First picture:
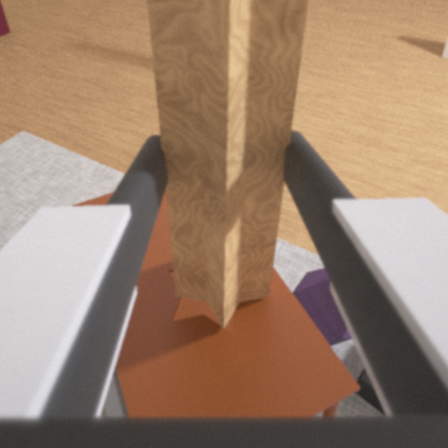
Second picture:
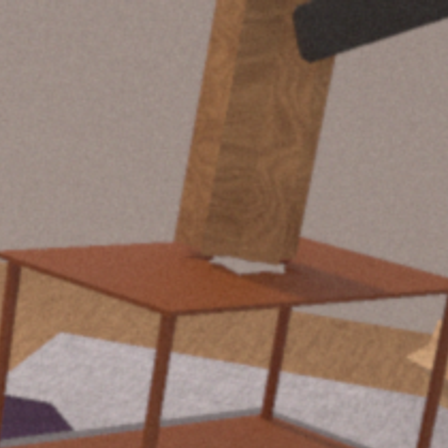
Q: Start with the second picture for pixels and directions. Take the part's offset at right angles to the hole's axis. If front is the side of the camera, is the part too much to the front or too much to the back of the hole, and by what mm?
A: Too much to the back, 5.0 mm.
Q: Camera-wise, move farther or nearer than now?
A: Nearer
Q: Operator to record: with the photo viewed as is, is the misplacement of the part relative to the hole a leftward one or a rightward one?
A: Leftward
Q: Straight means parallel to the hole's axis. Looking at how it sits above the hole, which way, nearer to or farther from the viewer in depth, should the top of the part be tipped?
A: Toward the viewer
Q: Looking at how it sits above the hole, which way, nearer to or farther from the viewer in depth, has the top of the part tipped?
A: Away from the viewer
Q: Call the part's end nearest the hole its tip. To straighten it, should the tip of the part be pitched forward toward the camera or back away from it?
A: The tip should be pitched back away from the camera.
